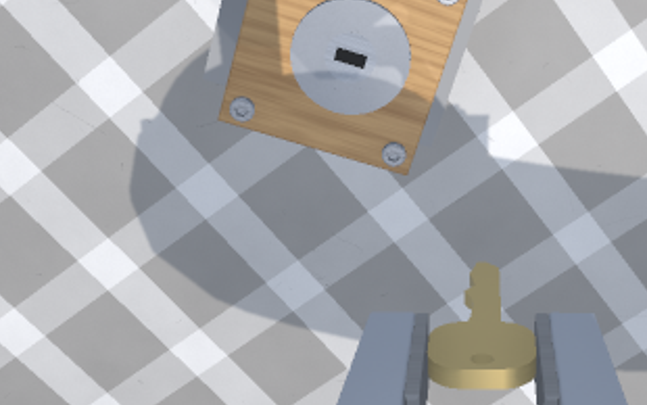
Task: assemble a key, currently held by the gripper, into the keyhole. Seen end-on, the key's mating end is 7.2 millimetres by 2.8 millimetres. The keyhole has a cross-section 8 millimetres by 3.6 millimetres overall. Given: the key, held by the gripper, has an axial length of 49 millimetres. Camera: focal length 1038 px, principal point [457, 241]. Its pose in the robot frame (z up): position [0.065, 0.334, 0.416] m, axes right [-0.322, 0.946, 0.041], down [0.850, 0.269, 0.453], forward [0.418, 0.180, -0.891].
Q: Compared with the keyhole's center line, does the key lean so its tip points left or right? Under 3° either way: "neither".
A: Right
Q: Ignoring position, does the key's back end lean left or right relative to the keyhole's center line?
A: Left
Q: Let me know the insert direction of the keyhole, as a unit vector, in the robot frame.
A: [0.00, 0.00, -1.00]
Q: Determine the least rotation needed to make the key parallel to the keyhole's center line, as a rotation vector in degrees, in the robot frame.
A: [-5, 5, 0]
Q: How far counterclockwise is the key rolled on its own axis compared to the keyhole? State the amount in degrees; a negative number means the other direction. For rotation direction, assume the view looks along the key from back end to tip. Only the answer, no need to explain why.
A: 19
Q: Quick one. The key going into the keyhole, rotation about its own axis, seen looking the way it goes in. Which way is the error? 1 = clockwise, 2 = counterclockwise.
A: 2
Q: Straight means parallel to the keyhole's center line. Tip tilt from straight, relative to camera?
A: 6° away from the camera.
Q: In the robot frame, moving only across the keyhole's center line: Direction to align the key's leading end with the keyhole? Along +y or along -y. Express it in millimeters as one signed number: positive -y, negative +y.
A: 36.7
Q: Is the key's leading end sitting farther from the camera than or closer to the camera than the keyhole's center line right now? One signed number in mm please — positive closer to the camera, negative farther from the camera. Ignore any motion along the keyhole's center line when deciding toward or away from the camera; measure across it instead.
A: -25.4
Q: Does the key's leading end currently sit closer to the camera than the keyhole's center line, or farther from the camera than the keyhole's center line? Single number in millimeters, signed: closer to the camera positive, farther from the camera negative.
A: -25.4
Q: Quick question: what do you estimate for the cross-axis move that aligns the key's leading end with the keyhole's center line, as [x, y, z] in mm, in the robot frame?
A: [-15.0, -36.7, 0.0]
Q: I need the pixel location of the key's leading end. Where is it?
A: [481, 268]
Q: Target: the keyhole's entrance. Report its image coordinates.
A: [350, 58]
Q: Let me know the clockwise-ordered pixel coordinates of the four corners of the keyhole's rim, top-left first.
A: [337, 46], [367, 56], [363, 69], [333, 59]
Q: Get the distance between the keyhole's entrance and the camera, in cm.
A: 27.2 cm
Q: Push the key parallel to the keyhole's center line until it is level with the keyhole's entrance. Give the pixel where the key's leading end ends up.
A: [466, 150]
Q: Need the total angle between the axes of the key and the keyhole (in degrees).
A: 7
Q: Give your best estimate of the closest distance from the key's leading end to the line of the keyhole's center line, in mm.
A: 39.6
